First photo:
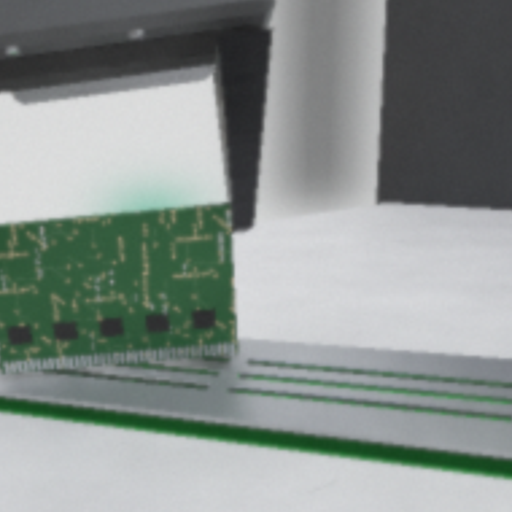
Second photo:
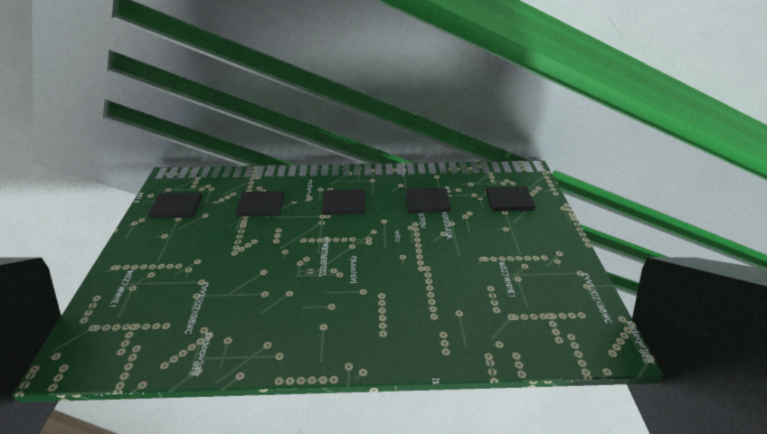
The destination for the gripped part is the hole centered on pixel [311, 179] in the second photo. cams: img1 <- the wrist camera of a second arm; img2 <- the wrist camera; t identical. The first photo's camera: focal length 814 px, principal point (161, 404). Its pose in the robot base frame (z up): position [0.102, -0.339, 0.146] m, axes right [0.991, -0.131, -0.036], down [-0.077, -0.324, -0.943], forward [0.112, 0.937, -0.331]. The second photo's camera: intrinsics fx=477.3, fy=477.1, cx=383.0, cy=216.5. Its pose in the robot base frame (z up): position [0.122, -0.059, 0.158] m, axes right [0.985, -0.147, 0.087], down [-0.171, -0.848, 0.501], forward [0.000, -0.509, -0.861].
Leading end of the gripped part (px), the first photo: (119, 363)
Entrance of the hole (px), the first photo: (93, 374)
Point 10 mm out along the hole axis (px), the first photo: (88, 344)
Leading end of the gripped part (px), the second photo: (351, 166)
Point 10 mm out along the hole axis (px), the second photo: (306, 209)
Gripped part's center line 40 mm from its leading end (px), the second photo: (345, 340)
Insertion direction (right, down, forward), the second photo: [-0.03, -0.62, 0.78]
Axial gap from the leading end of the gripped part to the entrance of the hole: 1.3 mm
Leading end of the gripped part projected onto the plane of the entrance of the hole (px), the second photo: (351, 163)
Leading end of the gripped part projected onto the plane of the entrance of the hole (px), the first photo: (120, 367)
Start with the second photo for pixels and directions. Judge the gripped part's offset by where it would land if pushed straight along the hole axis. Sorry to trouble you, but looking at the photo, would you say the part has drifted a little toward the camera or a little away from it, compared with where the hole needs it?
toward
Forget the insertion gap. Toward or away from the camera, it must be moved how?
Away from the camera
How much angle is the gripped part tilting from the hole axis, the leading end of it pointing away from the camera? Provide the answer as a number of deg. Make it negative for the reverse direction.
0
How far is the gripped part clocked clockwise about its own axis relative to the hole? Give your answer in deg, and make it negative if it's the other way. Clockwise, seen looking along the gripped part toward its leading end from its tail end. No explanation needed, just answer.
-24
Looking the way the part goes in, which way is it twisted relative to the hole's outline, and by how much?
Counterclockwise, 24°
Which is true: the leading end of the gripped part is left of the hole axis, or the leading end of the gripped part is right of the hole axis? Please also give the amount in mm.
Right, 7.5 mm
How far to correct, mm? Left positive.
7.5 mm
